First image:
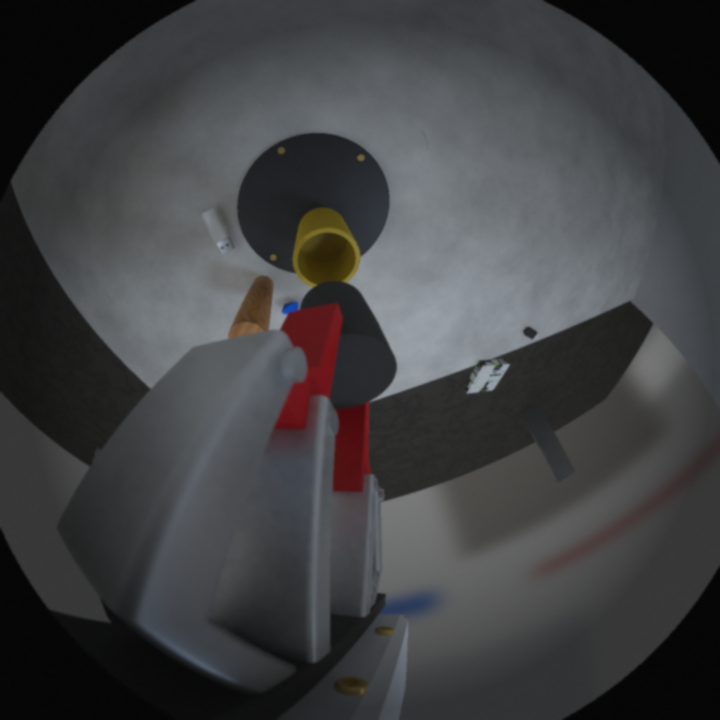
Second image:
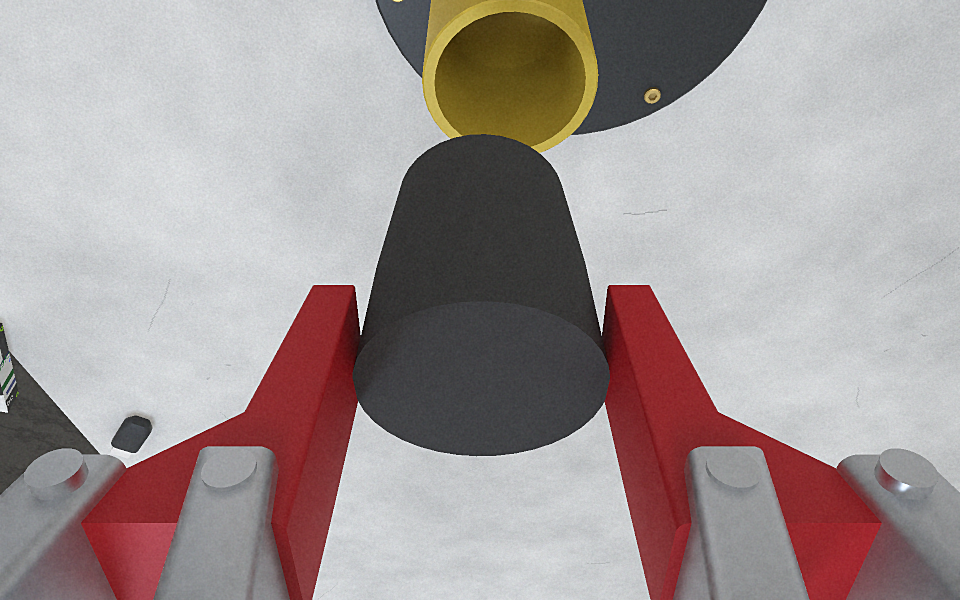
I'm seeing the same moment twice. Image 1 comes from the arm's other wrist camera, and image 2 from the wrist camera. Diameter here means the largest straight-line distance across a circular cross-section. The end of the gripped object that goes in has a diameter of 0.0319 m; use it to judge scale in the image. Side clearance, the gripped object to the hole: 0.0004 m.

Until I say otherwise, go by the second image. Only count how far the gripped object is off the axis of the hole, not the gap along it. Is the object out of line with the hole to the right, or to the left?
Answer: left
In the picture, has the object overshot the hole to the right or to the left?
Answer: It has overshot to the left.
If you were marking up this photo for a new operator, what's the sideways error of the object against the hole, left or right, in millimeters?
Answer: Left, 6 mm
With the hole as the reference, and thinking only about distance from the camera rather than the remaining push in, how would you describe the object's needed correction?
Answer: Further from the camera
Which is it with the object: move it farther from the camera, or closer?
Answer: Move it farther from the camera, 2 mm.
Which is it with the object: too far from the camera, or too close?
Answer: Too close to the camera, 2 mm.
